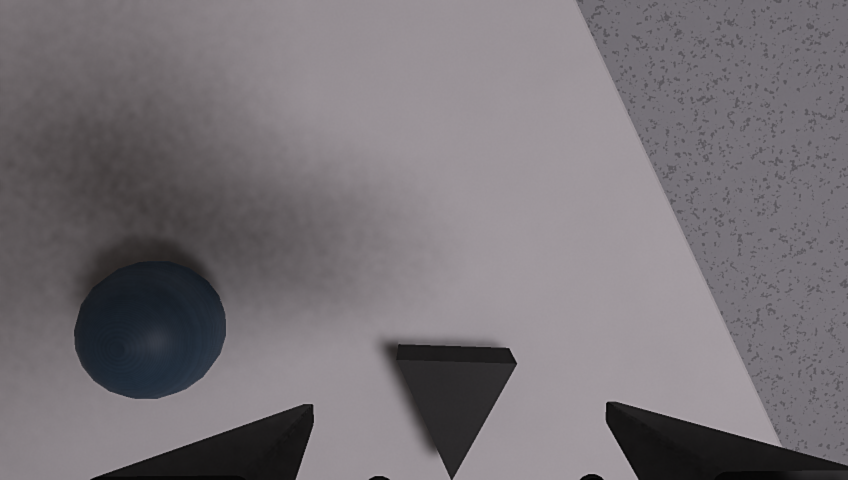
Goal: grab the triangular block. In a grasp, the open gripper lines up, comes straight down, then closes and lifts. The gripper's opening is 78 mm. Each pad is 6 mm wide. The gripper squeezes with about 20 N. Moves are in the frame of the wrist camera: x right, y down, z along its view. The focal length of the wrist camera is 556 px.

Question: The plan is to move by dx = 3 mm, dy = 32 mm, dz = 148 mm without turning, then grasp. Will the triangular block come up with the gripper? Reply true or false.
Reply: true

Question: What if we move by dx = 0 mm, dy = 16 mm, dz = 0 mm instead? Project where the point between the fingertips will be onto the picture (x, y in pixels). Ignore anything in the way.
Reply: (458, 472)
